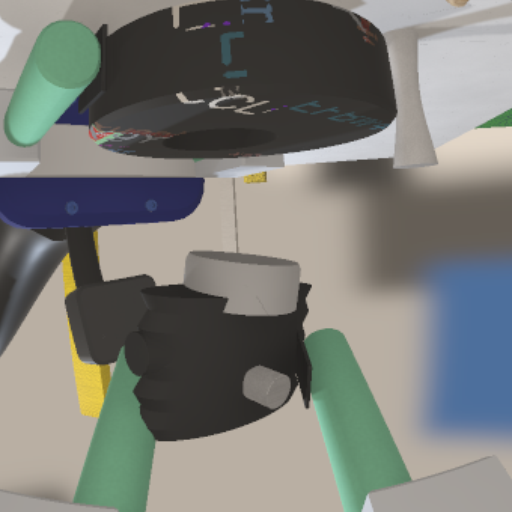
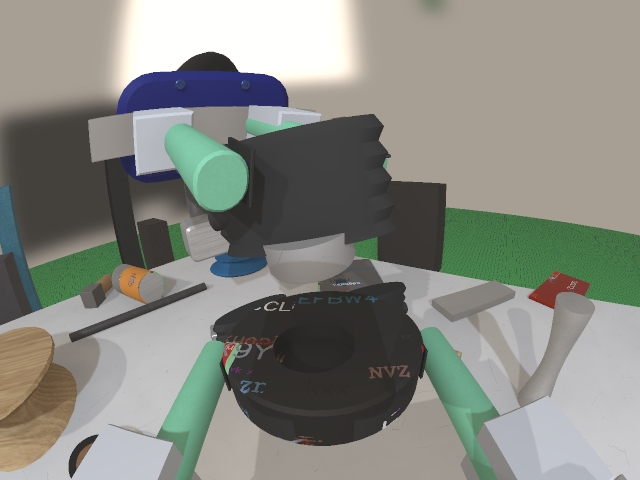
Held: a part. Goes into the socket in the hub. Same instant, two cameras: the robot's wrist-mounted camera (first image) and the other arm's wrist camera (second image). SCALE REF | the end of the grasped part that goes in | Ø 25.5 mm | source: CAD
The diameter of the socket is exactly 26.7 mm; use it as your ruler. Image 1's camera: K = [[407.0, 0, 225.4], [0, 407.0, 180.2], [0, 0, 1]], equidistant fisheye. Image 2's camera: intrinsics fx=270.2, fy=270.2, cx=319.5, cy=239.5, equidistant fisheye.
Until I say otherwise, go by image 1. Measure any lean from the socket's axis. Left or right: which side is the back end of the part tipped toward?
Left
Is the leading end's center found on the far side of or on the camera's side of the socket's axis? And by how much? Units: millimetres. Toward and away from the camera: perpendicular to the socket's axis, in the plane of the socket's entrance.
Camera's side, 2.5 mm
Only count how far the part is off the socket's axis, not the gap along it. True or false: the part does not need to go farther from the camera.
False
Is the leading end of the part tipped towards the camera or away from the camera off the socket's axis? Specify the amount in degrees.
Away, 1 degree
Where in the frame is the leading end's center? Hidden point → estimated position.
(244, 257)
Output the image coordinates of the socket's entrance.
(219, 140)
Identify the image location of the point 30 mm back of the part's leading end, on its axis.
(229, 383)
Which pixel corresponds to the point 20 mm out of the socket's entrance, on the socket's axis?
(225, 228)
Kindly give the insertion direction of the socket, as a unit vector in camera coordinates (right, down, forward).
[-0.06, -0.99, 0.08]
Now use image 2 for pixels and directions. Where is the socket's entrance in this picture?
(314, 344)
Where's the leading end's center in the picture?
(312, 262)
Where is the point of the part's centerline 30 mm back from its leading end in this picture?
(289, 159)
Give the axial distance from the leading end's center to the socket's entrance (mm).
26.7 mm
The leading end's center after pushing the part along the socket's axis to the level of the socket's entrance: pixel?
(318, 336)
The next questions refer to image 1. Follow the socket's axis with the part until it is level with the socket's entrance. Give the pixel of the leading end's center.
(236, 137)
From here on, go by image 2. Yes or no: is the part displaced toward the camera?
No
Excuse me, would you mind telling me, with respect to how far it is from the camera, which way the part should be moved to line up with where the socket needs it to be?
Nearer the camera
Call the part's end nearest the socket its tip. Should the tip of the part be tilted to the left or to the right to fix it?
The tip should be tilted to the left.
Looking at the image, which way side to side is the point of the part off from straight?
Right
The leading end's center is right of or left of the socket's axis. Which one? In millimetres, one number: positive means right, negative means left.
+1.6
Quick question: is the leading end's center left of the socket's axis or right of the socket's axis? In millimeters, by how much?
Right, 1.6 mm
